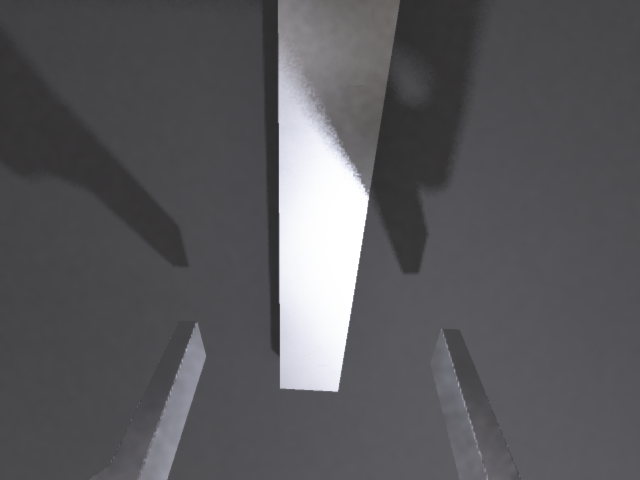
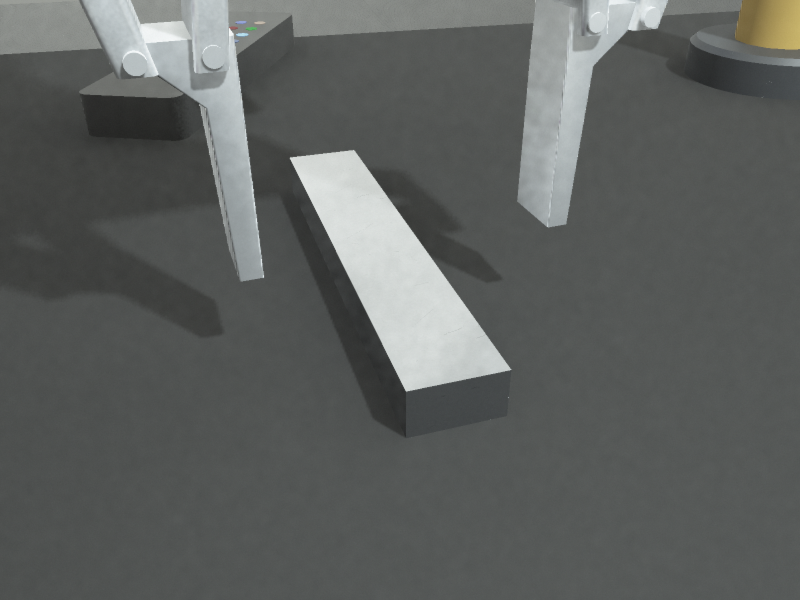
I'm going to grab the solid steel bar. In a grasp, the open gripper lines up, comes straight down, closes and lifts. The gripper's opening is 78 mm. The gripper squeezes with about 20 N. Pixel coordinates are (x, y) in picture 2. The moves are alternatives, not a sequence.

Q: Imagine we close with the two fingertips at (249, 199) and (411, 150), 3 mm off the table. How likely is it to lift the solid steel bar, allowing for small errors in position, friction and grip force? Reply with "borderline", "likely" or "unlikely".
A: unlikely

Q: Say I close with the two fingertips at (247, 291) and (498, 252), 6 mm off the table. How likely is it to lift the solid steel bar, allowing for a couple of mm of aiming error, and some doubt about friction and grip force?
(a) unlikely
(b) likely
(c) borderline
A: b

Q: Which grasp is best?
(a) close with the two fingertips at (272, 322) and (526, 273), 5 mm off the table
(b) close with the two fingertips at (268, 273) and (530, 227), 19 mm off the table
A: (a)

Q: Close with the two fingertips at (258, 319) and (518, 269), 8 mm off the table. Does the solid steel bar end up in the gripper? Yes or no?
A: Yes

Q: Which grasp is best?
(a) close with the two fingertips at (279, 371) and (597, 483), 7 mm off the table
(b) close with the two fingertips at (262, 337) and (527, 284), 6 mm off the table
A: (b)

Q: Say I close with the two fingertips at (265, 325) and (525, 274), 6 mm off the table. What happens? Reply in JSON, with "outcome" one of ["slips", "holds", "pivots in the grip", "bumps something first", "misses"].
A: {"outcome": "holds"}

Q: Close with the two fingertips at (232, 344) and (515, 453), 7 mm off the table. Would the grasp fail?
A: Yes

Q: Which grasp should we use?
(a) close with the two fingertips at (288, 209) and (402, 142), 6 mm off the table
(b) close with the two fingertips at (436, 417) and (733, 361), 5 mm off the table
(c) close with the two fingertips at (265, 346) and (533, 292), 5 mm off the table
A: (c)
